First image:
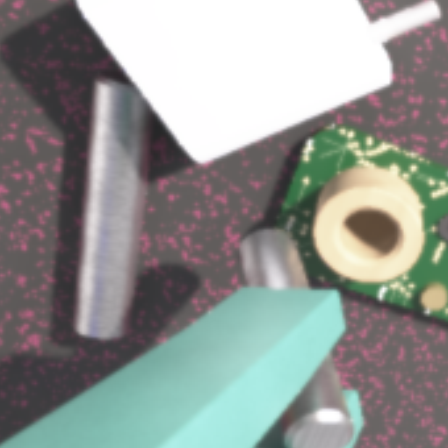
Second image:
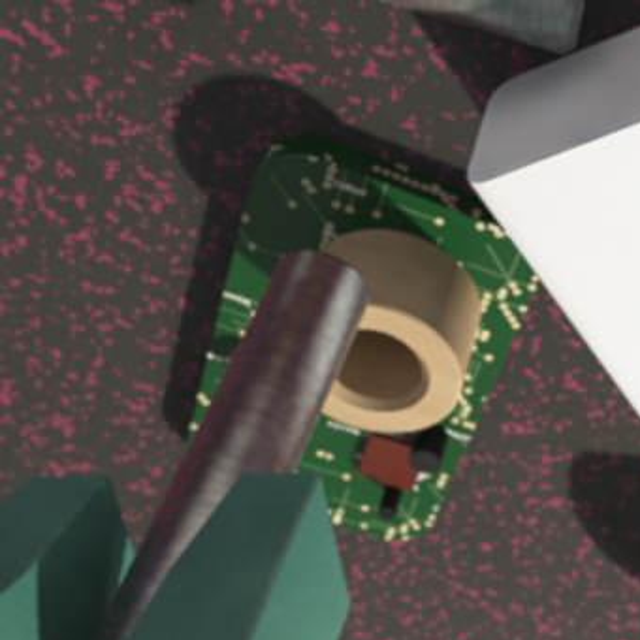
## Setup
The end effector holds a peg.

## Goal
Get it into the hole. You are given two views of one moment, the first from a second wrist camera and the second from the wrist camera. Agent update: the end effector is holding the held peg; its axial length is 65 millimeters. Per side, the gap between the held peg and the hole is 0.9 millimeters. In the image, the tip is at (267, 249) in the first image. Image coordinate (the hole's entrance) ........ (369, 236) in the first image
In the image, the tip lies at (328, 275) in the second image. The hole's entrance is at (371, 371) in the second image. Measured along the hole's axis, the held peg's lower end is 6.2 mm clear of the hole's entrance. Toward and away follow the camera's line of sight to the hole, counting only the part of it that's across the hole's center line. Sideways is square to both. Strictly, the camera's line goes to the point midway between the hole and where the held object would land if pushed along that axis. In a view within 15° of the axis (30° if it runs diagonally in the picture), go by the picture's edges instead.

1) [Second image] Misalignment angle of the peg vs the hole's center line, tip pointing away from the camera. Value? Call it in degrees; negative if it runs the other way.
-15
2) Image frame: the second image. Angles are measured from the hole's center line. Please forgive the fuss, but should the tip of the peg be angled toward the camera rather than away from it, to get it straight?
No
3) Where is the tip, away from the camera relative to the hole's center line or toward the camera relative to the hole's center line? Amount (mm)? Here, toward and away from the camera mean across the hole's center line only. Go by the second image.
toward, 20 mm
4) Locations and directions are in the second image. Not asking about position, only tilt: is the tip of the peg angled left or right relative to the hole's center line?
right
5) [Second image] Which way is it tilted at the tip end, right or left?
right
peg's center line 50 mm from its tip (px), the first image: (306, 385)
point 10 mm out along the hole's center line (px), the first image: (368, 253)
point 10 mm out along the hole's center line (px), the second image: (356, 418)
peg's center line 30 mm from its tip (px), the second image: (238, 467)
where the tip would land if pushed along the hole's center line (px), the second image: (339, 246)
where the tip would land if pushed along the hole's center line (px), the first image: (270, 238)
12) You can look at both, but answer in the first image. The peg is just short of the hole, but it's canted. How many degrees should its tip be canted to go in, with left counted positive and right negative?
-14°
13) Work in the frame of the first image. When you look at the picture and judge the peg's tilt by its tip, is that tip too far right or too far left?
The tip is too far left.
